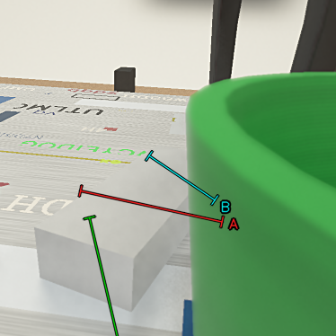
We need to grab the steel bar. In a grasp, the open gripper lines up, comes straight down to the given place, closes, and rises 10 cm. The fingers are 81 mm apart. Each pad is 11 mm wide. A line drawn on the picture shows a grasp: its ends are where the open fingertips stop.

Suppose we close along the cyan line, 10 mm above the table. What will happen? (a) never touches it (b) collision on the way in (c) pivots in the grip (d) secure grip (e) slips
e
